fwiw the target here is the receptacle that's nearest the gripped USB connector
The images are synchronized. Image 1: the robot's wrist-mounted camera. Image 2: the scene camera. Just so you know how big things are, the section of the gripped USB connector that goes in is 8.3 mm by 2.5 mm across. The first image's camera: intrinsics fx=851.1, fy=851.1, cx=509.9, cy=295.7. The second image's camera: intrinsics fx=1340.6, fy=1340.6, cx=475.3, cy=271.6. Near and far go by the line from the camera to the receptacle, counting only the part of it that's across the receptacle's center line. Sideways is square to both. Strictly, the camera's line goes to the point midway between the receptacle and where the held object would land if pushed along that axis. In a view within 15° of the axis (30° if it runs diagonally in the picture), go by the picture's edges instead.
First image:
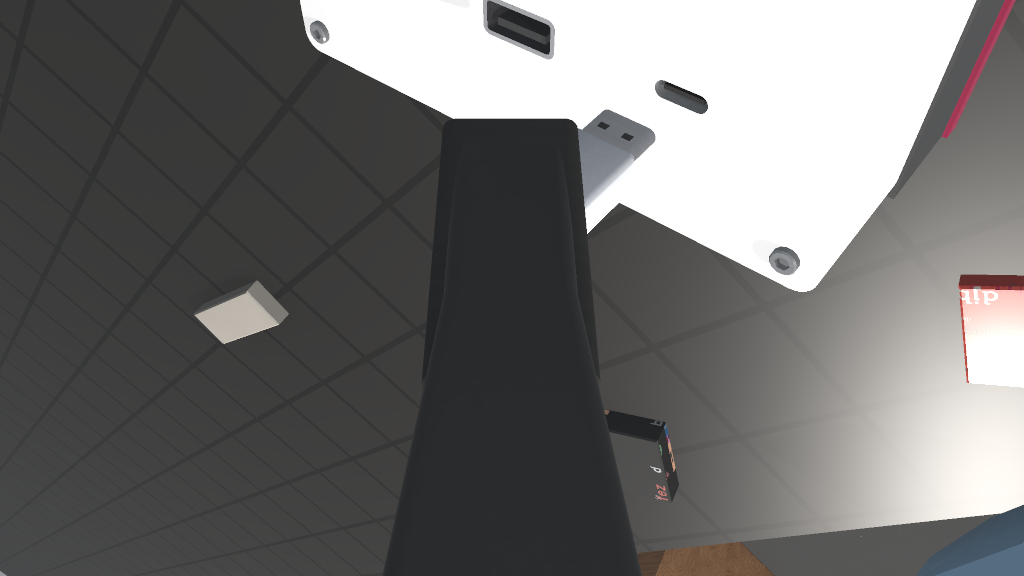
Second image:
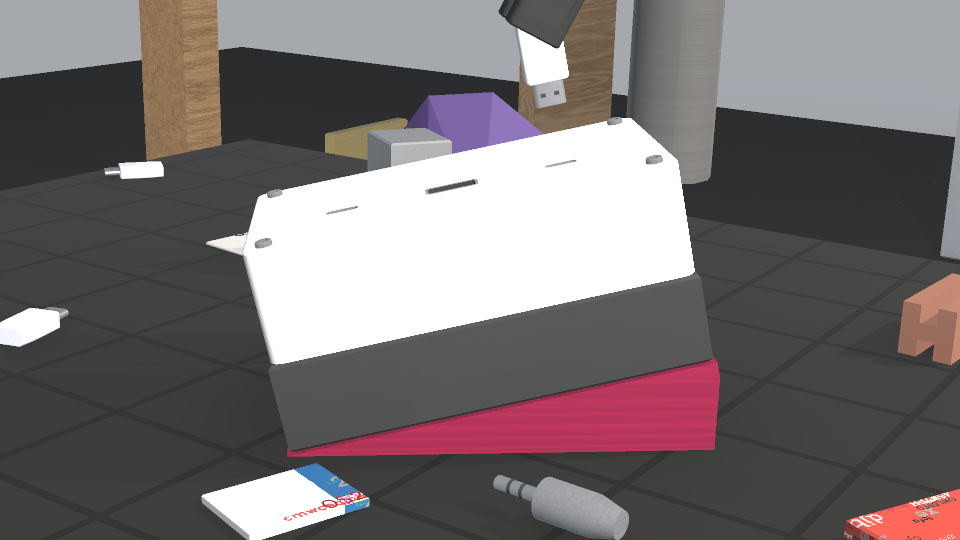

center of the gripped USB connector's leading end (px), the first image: (629, 125)
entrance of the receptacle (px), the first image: (680, 96)
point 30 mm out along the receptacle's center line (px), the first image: (553, 206)
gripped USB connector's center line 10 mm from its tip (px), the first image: (583, 167)
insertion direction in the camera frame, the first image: [0.63, -0.58, 0.52]
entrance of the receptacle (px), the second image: (560, 163)
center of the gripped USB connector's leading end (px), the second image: (551, 105)
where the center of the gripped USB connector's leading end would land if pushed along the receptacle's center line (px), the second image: (561, 159)
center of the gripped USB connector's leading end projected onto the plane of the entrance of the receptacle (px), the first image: (690, 74)
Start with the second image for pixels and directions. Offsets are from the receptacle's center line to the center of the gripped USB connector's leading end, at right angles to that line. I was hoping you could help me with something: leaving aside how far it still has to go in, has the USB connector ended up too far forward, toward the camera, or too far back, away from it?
back
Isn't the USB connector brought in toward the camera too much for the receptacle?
No
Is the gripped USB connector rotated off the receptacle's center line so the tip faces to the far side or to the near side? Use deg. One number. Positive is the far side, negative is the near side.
4
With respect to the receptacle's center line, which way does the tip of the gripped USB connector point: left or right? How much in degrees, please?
0°
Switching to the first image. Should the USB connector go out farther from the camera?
Yes
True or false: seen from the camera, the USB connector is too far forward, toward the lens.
True
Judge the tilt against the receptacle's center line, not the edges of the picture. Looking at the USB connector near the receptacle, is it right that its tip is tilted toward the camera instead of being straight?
Yes
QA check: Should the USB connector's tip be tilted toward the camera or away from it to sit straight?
The tip should be tilted 3° away from the camera.
